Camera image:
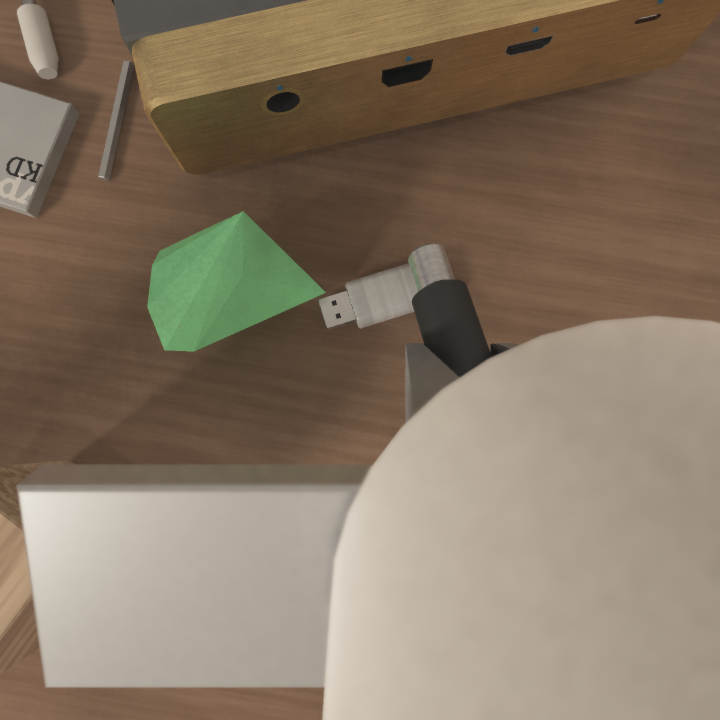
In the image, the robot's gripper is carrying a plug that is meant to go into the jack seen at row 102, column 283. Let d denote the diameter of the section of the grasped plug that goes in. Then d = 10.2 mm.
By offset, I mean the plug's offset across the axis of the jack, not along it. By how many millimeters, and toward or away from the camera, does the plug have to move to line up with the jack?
19.3 mm away from the camera.
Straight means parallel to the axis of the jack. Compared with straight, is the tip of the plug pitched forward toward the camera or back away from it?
The tip is pitched back away from the camera.
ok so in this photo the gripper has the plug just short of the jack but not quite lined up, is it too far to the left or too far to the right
too far to the right
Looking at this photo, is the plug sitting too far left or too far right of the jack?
It's sitting too far right.
